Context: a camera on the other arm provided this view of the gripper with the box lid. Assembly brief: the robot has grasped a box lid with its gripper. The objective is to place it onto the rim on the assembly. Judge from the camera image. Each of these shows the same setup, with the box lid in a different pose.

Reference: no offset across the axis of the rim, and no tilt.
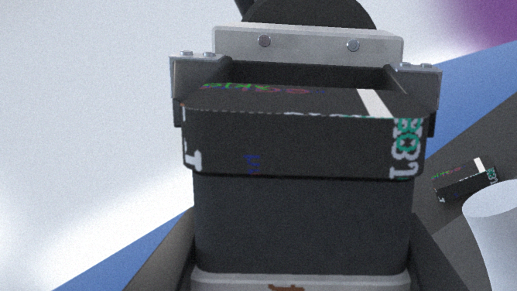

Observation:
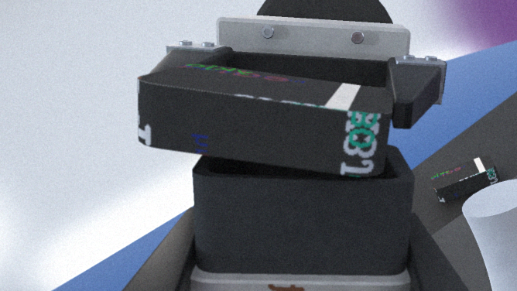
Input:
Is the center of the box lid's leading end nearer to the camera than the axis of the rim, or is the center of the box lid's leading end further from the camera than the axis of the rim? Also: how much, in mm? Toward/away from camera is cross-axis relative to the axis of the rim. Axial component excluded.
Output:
2.1 mm nearer
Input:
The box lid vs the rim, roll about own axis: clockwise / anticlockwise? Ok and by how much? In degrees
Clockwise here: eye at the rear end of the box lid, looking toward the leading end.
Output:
9° clockwise
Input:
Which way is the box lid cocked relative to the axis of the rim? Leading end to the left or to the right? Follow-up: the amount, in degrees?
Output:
4° left

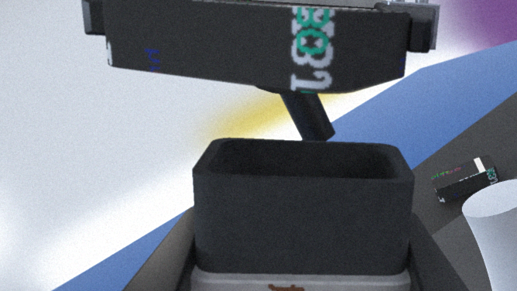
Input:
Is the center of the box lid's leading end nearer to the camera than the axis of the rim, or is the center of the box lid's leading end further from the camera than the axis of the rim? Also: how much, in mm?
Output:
13.1 mm nearer
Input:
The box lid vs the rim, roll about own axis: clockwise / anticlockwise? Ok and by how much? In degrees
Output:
28° clockwise
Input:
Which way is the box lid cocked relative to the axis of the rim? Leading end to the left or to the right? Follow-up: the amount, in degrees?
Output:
0°
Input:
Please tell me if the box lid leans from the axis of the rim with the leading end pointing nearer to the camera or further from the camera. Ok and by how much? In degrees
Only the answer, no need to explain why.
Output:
0°

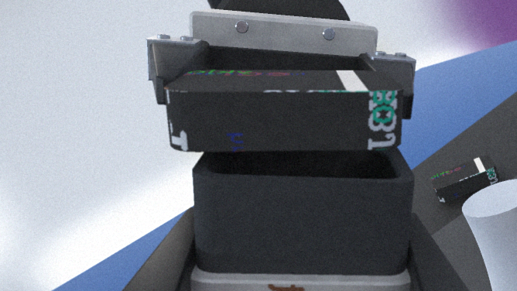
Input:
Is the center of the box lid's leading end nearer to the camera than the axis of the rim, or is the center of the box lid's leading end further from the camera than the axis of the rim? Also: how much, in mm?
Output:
7.8 mm further
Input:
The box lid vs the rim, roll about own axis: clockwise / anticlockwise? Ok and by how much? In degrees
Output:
1° anticlockwise
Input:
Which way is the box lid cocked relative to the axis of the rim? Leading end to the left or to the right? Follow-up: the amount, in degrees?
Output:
3° right

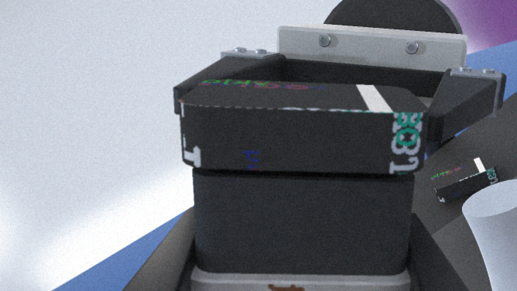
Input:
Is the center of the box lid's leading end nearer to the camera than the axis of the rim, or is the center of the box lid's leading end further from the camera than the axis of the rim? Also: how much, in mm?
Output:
0.2 mm nearer
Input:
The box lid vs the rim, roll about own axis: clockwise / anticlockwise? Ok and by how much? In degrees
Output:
0°
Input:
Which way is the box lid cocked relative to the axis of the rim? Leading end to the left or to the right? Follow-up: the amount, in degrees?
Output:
0°
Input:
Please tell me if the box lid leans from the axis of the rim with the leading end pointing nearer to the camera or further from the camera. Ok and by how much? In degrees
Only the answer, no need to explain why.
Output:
0°

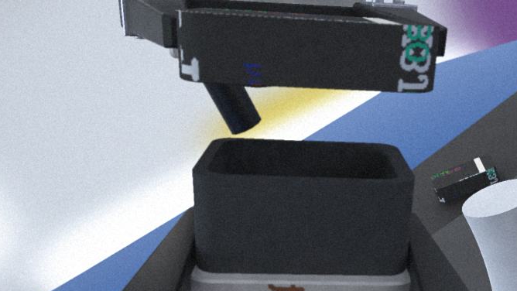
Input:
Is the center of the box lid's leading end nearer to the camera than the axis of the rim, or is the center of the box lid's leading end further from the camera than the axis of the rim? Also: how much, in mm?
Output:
0.1 mm nearer
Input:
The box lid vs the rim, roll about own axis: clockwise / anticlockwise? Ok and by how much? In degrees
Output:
0°
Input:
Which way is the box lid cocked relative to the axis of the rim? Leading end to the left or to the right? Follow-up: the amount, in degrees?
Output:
0°
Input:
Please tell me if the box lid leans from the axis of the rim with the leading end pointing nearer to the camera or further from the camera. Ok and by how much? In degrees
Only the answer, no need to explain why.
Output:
0°

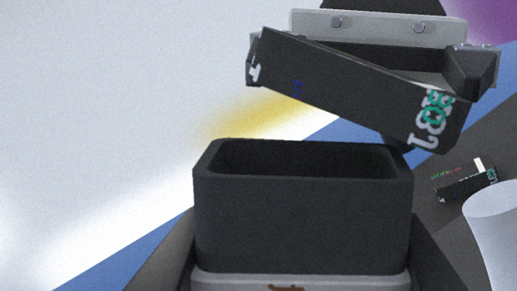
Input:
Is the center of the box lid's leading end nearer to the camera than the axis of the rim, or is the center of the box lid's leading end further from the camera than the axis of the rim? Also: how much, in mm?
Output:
16.1 mm further
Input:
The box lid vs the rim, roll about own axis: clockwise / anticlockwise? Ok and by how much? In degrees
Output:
22° clockwise
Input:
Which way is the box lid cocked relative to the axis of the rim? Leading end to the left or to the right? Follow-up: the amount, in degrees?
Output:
16° left
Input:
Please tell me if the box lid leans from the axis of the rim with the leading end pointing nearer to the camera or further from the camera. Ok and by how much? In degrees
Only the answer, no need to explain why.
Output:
3° nearer

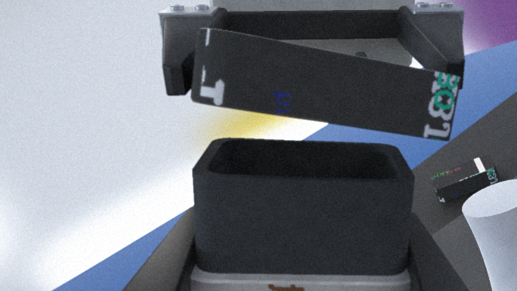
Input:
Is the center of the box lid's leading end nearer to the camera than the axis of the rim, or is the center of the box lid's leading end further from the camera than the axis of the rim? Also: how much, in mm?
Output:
9.8 mm nearer
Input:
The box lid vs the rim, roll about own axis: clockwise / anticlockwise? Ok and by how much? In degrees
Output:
12° anticlockwise
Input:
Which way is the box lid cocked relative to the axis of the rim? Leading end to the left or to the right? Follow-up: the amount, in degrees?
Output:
6° left
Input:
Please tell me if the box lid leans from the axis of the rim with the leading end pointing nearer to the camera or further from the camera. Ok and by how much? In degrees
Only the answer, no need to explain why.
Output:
10° nearer
